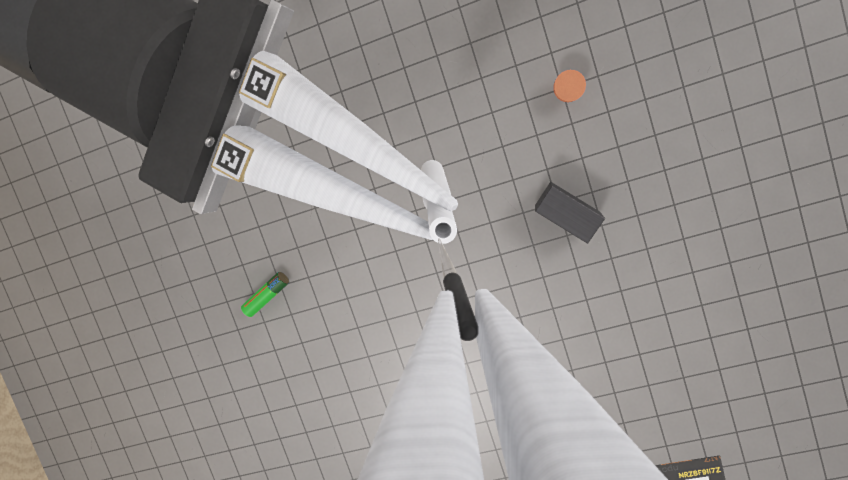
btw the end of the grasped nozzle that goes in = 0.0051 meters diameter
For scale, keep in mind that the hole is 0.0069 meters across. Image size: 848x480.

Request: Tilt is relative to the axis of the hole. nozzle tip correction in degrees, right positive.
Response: 3

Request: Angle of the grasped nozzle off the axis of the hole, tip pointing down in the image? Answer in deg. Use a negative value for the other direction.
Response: -2

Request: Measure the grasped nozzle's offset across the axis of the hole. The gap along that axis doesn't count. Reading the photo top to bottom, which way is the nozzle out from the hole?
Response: Toward the top

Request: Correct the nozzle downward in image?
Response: Yes

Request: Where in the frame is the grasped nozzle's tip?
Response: (439, 239)

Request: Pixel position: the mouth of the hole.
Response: (443, 230)

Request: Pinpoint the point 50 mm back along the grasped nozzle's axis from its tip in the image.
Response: (454, 289)

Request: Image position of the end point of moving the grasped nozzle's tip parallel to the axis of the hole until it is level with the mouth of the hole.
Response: (437, 227)
